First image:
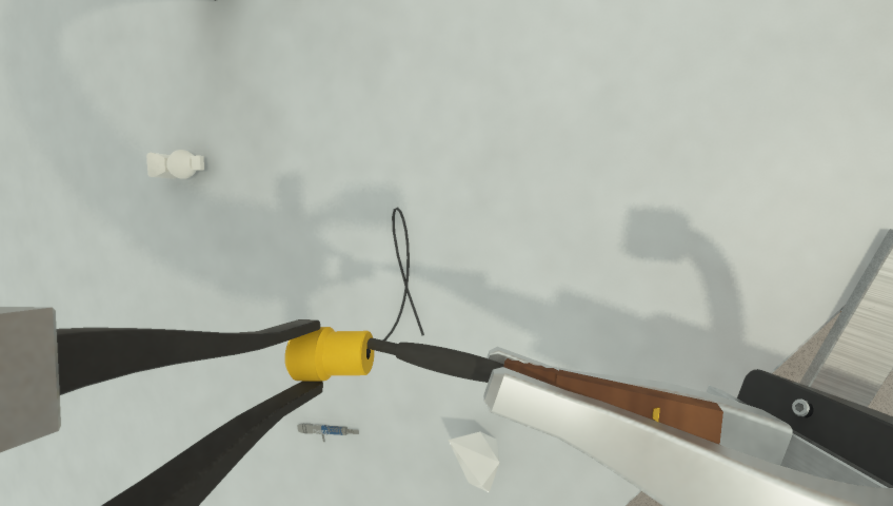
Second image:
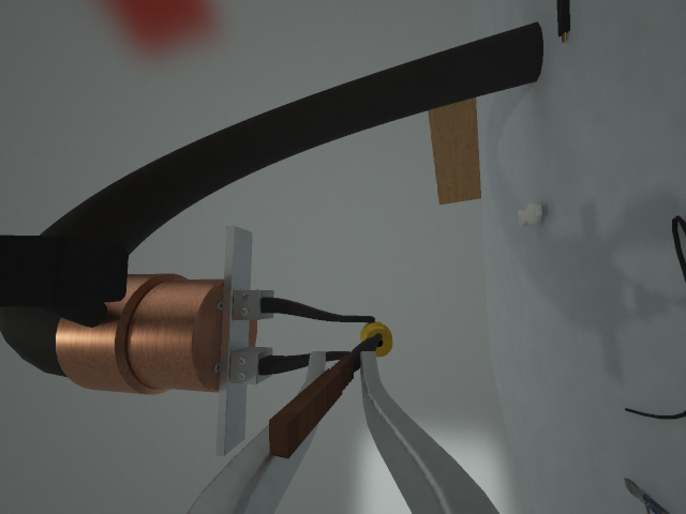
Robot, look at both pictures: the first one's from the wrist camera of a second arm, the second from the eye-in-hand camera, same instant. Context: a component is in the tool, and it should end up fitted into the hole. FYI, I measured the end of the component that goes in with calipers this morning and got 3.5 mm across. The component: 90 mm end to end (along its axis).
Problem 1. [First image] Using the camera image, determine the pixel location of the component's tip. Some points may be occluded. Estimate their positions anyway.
[370, 343]

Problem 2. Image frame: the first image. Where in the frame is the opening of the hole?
[368, 352]

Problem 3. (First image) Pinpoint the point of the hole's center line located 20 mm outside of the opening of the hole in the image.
[430, 351]

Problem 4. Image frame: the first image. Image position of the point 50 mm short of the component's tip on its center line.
[528, 380]

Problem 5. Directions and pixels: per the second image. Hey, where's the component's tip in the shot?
[378, 336]

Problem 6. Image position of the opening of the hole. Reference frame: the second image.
[378, 342]

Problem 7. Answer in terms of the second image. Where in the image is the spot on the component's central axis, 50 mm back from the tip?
[343, 373]

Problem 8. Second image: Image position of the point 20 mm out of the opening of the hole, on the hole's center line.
[382, 349]

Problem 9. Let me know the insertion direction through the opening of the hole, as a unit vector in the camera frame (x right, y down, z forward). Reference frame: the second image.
[0.03, 0.12, 0.99]

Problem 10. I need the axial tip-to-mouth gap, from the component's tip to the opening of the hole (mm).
0.7 mm

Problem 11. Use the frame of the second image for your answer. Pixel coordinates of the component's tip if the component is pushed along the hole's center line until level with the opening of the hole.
[378, 336]

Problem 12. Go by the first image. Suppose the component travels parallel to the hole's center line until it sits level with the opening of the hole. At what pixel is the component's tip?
[367, 343]

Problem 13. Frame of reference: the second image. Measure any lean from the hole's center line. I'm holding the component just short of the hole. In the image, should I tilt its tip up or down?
Down

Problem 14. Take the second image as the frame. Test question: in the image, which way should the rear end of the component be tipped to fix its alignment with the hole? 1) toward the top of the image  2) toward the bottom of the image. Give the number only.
1

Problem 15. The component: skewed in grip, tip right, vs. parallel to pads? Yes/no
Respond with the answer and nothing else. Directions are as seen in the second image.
yes

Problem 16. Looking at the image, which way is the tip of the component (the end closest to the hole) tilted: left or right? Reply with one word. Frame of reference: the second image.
right

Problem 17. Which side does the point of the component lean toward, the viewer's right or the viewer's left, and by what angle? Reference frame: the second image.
The viewer's right, 18.5°

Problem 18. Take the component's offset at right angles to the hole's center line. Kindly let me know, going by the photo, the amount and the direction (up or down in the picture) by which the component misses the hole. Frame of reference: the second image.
Up, 3.0 mm

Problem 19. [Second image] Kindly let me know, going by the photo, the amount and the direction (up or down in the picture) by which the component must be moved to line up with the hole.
Down, 3.0 mm
